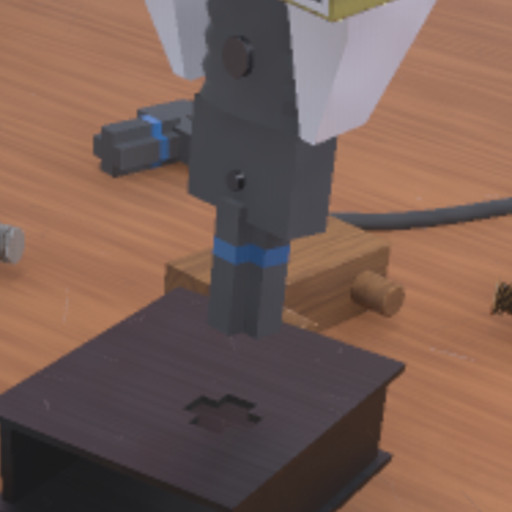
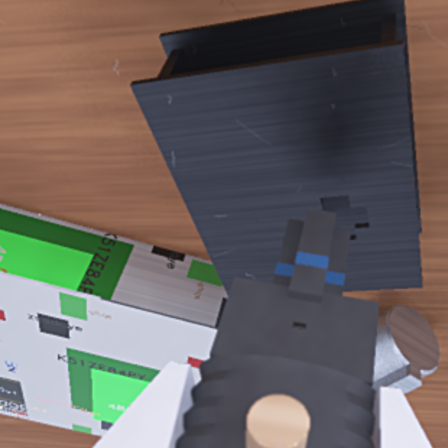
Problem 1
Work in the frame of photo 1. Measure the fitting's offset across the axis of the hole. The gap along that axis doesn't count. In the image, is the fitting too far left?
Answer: No

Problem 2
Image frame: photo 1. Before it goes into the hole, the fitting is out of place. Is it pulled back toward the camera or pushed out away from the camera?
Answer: Pushed out

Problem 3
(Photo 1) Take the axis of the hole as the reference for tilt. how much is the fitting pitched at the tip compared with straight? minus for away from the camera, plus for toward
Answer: +4°

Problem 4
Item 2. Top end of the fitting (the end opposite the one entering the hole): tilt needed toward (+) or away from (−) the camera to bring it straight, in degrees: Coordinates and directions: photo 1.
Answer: 4°

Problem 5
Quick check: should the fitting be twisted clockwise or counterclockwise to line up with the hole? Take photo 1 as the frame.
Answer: counterclockwise
